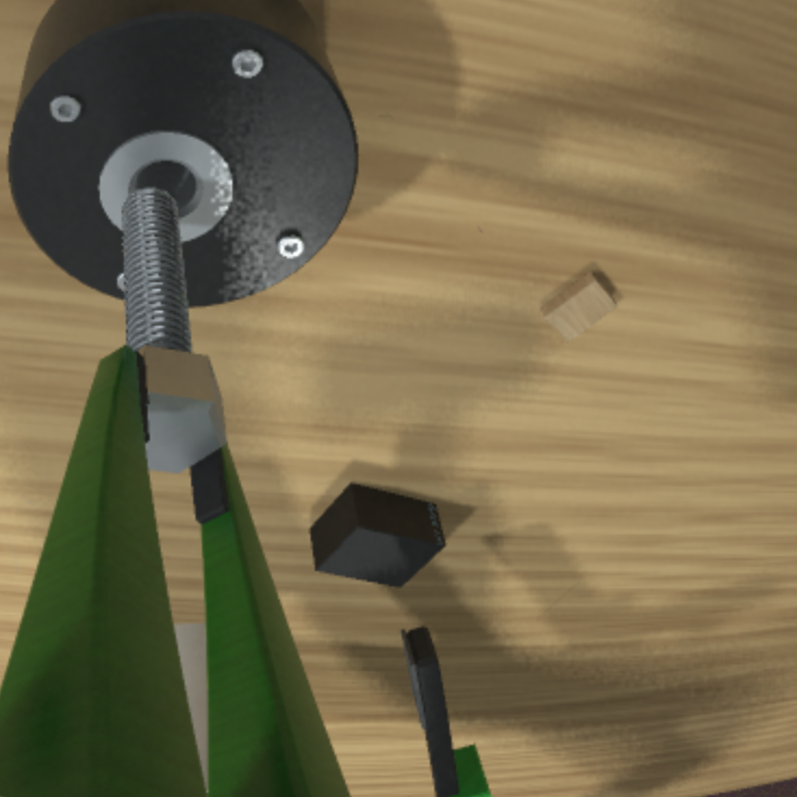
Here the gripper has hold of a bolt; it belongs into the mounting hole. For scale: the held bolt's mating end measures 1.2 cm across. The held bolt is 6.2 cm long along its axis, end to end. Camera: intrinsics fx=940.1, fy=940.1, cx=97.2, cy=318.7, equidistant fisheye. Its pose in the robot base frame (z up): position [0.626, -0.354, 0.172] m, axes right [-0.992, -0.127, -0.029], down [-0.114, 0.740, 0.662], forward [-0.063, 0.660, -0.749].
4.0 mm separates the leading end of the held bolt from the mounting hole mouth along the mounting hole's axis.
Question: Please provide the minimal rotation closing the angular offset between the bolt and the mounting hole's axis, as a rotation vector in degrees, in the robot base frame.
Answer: [2, 2, 0]

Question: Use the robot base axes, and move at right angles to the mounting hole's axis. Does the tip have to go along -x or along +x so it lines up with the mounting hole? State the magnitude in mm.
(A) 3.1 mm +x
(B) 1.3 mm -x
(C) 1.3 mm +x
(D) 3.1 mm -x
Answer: D

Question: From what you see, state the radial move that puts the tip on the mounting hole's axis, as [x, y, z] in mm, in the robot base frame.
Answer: [-3.1, -2.6, 0.0]

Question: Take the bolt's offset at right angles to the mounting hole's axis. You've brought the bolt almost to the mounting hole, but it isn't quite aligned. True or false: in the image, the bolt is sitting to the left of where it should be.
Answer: True

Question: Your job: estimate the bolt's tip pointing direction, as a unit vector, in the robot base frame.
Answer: [0.03, -0.03, -1.00]

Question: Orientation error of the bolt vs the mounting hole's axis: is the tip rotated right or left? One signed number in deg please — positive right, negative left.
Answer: -1

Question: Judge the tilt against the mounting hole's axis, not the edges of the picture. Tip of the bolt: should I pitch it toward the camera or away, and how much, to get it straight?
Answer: Away, 2°

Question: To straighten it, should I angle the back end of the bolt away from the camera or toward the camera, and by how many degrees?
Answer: Toward the camera, 2 degrees

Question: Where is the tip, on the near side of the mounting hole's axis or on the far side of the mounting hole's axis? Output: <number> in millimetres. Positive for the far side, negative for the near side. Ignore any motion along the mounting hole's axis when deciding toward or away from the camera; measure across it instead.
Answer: 1.9

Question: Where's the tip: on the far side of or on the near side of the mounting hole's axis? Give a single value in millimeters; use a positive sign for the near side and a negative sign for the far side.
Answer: -1.9

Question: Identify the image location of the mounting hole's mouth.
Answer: [166, 190]

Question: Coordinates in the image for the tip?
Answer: [149, 209]

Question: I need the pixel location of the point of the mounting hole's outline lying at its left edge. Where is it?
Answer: [135, 191]

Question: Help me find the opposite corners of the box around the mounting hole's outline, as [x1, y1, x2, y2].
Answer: [135, 164, 196, 215]

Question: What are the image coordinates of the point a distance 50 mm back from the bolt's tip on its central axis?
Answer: [161, 385]

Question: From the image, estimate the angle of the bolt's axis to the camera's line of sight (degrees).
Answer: 37 deg

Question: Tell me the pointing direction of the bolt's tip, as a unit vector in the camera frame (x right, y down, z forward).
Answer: [0.00, -0.69, 0.73]

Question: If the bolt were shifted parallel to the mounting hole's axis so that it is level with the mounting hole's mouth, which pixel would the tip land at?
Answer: [149, 198]

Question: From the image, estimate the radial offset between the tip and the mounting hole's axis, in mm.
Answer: 4.1 mm
